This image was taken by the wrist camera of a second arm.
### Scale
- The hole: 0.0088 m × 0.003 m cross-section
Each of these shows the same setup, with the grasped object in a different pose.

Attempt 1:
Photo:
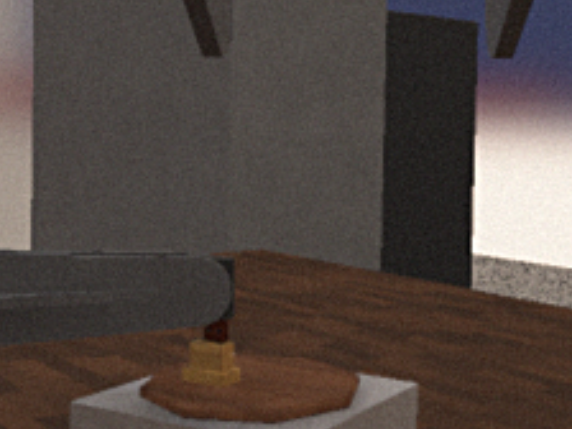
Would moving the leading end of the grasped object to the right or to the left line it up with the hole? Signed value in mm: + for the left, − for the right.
1
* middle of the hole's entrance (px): (211, 340)
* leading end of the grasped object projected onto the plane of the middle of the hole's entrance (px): (216, 341)
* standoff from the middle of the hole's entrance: 0 mm

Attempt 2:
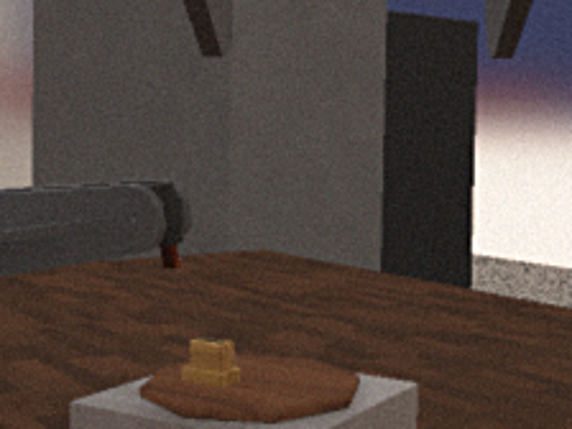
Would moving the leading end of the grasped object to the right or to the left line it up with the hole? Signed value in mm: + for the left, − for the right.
-12
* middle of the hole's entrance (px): (211, 340)
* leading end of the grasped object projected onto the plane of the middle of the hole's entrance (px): (170, 343)
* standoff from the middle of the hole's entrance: 22 mm

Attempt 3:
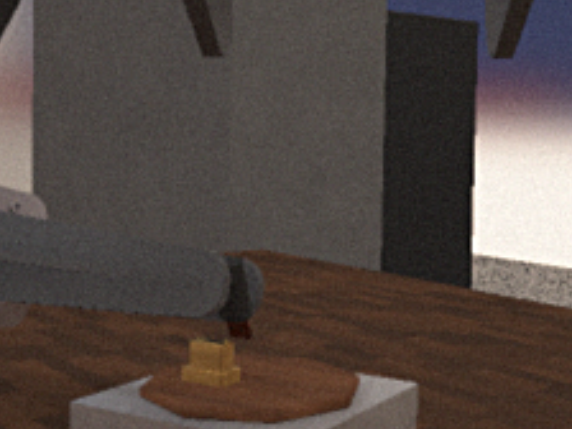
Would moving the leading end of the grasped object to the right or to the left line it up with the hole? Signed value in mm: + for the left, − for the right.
9
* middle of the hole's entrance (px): (211, 340)
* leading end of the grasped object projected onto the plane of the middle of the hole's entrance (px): (241, 338)
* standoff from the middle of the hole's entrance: 0 mm

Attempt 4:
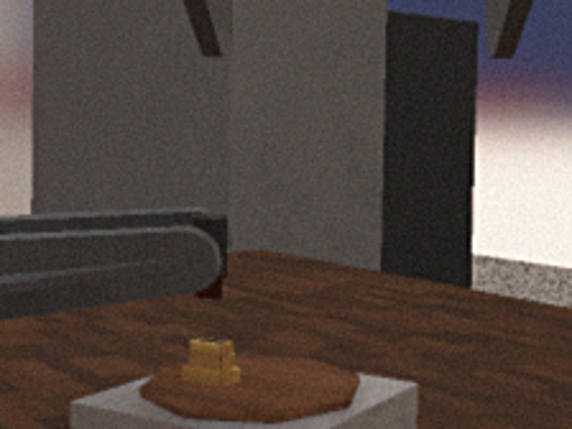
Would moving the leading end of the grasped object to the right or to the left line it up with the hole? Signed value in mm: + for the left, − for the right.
-1
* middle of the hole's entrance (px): (211, 340)
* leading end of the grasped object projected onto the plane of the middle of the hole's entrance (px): (208, 340)
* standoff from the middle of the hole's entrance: 13 mm

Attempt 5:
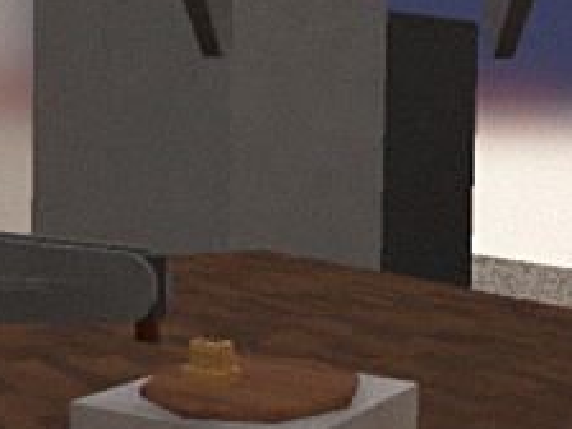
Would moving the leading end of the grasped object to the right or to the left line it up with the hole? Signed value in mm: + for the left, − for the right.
-18
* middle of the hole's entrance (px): (211, 340)
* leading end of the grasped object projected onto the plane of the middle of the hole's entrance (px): (147, 351)
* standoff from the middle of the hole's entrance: 3 mm
